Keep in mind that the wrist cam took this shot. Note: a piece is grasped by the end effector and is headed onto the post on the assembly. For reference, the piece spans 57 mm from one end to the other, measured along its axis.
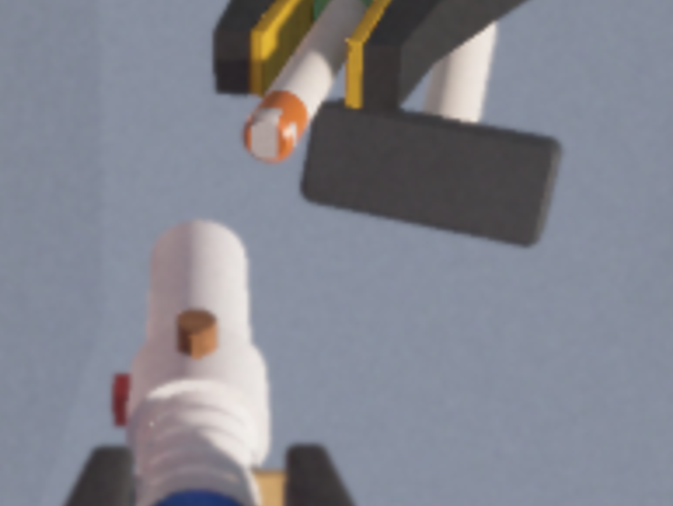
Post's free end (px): (266, 140)
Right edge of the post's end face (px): (285, 143)
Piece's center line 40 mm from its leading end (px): (197, 492)
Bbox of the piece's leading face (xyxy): [151, 219, 244, 300]
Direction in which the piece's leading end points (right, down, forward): [-0.02, -0.60, 0.80]
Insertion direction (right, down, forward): [0.29, -0.55, 0.78]
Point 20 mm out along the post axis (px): (217, 215)
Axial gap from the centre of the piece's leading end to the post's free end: 20.3 mm
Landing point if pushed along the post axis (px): (247, 182)
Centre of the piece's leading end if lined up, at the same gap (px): (217, 216)

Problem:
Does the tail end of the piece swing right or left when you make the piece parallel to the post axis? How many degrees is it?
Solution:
Left, 18°

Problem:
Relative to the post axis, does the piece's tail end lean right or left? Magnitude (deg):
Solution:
Right, 18°

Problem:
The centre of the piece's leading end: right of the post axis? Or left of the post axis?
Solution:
Left

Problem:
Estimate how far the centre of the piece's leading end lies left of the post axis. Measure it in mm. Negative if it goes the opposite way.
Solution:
+2.3

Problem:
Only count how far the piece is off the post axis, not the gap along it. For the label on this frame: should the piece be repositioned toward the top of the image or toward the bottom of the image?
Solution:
Top

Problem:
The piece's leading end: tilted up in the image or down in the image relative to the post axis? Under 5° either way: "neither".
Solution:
neither
